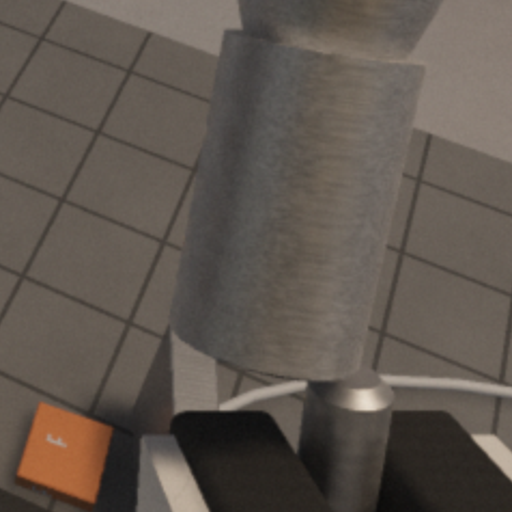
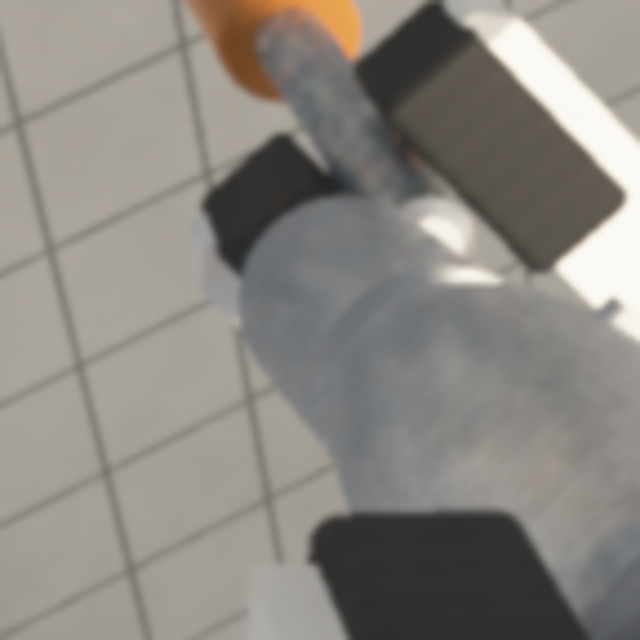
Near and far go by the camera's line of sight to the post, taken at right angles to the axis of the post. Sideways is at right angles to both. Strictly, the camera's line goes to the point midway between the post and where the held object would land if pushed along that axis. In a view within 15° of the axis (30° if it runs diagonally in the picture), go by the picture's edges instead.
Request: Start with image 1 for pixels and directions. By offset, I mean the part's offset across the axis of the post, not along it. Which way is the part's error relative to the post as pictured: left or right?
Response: Left
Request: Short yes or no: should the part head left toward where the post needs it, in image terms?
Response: No
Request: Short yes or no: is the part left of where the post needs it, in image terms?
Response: Yes
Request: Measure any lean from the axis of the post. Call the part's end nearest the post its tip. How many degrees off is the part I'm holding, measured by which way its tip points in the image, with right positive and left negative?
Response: -4.0°
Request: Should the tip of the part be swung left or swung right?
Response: It should be swung right.
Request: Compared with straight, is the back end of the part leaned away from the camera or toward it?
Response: Away from the camera
